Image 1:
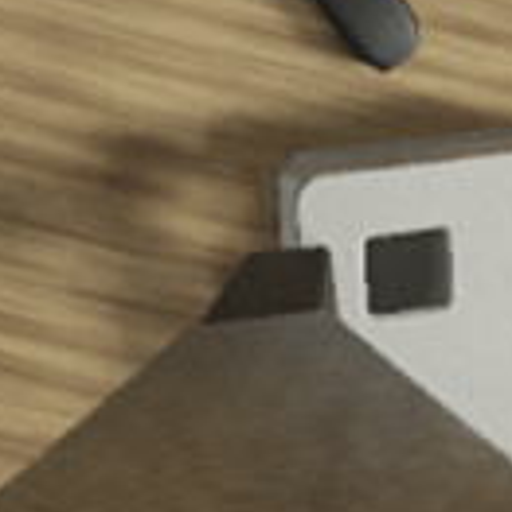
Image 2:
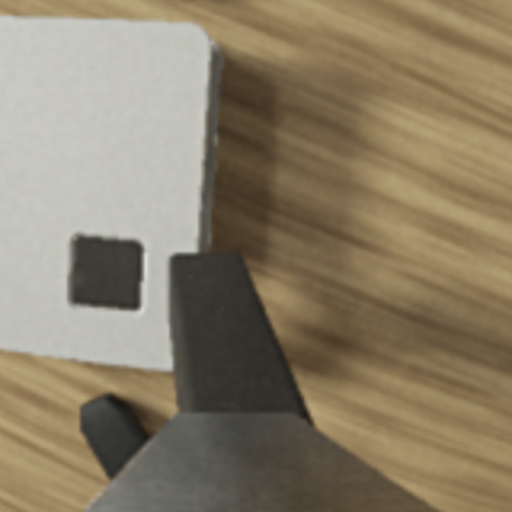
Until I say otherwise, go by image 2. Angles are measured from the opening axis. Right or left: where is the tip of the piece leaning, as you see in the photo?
left
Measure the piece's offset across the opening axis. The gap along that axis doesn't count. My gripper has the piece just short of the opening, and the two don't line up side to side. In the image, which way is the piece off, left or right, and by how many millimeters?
Right, 23.7 mm
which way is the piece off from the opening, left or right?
right
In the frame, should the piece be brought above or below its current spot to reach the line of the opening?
Above
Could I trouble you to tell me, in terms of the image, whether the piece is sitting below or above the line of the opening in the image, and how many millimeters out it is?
Below, 1.9 mm
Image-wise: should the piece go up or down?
Up
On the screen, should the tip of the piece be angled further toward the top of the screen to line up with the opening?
No
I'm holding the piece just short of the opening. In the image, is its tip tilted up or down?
Up
